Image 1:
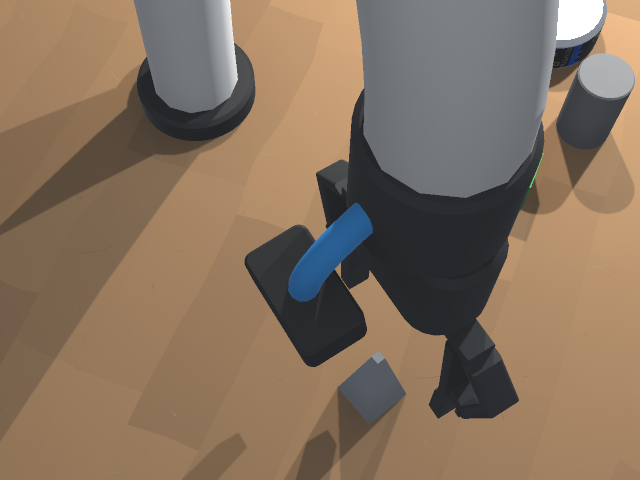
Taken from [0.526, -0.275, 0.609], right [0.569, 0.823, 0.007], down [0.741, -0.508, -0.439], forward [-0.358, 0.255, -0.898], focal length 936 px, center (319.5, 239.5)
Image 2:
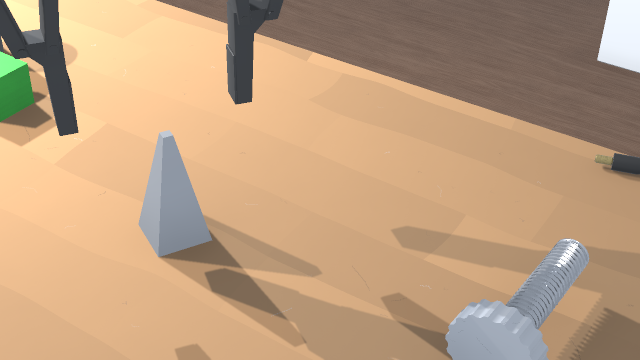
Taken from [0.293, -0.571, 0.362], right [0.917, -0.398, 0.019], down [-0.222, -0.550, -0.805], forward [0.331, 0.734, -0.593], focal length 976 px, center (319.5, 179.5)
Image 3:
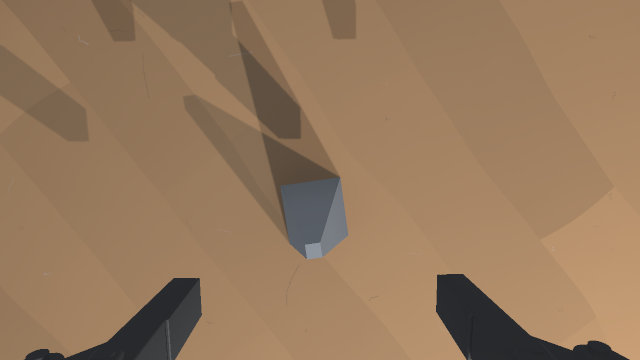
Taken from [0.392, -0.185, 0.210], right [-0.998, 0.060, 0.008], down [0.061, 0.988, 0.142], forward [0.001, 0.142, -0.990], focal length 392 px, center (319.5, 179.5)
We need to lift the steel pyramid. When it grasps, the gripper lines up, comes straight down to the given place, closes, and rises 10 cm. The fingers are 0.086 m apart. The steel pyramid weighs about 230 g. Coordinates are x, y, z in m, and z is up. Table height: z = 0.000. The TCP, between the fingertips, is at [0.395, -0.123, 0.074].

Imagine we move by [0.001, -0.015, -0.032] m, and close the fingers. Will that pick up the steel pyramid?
Yes.
